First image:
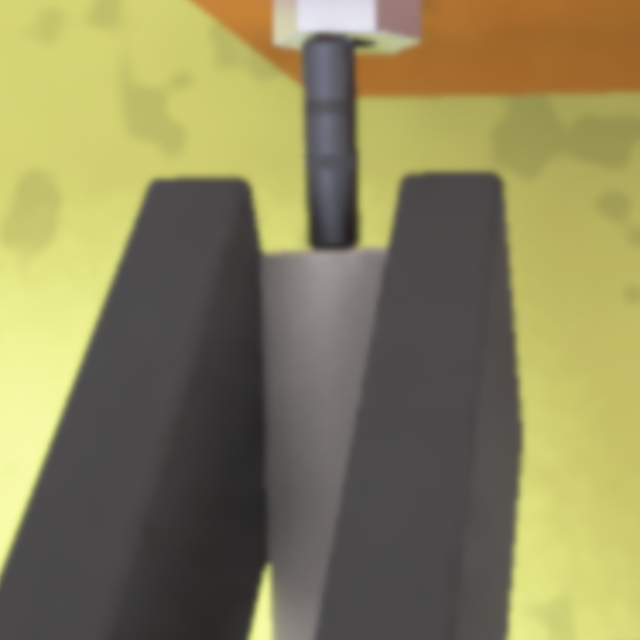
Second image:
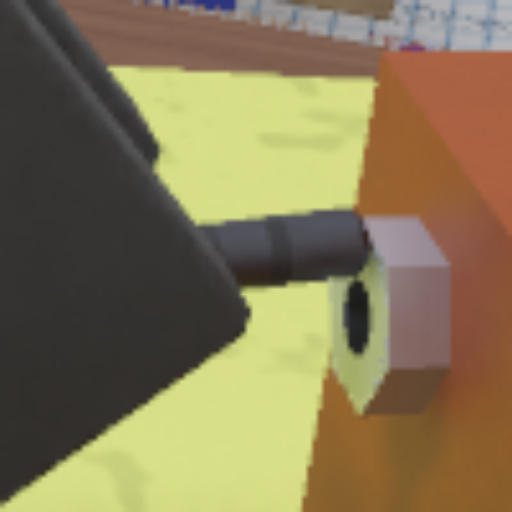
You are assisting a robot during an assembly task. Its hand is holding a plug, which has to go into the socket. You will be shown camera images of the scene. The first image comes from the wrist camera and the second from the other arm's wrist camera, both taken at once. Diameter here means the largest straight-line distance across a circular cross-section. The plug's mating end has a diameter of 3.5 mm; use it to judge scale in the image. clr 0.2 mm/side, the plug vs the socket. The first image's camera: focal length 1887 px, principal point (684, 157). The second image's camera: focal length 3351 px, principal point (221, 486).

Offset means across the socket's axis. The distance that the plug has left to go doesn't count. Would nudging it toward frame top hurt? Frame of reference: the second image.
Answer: Yes

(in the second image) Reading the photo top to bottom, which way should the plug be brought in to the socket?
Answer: Toward the bottom

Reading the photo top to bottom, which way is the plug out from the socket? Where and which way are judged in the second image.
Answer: Toward the top

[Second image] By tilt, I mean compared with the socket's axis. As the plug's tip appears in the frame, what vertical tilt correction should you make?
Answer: Tip tilted down

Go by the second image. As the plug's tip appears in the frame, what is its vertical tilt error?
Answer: Tip tilted up

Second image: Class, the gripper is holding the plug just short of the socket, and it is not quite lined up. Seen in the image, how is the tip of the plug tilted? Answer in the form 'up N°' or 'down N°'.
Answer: up 6°

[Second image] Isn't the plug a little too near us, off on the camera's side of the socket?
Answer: Yes

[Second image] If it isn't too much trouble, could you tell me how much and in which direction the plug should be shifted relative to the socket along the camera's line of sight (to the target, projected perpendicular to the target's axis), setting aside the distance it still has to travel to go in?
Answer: 2 mm away from the camera
